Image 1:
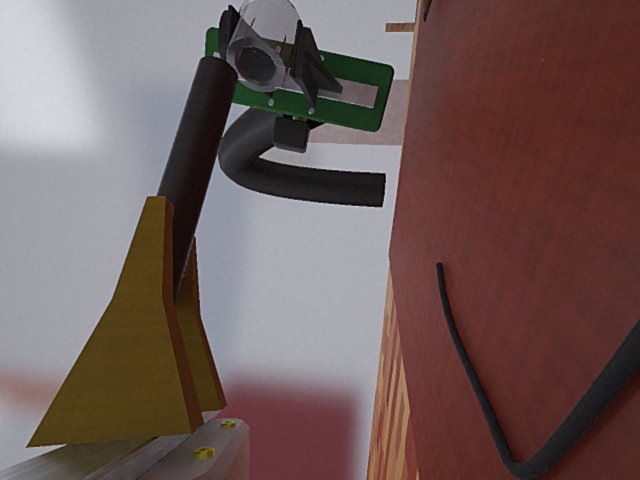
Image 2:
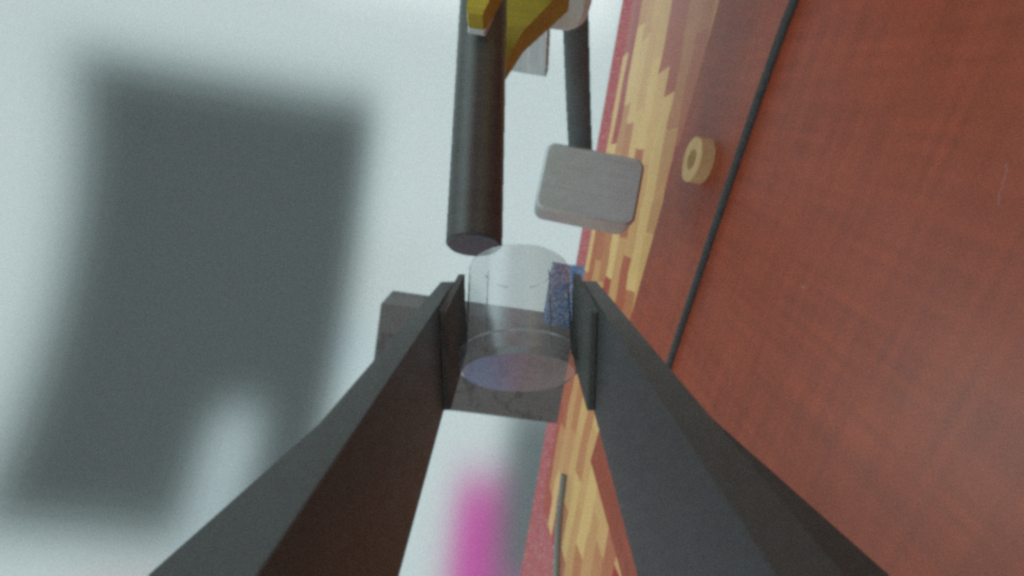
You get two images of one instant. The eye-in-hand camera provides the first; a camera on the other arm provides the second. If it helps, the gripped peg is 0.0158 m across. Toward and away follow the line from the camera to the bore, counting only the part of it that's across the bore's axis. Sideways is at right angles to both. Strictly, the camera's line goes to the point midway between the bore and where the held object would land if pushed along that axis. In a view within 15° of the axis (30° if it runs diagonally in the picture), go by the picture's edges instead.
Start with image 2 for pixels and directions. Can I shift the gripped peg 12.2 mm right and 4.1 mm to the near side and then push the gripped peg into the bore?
Not yet. Swing the gripped peg's tail end 9° to the far side, pivoting on its tip. Then make that move, and push it straight in.
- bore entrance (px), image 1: (256, 67)
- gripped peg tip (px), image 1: (219, 70)
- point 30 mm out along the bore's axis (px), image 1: (236, 121)
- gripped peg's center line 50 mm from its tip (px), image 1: (185, 184)
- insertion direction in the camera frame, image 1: [0.19, -0.91, 0.37]
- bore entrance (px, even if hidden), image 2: (518, 270)
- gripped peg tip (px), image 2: (474, 246)
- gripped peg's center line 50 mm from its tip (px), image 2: (479, 97)
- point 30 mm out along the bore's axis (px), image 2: (518, 181)
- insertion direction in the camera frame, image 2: [0.00, 0.88, -0.48]
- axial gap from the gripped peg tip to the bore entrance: 9.8 mm
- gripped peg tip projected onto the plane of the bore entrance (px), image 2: (472, 276)
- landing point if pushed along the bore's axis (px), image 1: (226, 53)

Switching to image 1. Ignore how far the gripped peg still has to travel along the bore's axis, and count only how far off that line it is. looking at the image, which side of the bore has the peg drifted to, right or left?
left

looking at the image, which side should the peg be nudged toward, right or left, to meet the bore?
right

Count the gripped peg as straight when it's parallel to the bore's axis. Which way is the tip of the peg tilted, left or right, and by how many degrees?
Left, 4 degrees

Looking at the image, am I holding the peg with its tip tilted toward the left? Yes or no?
Yes
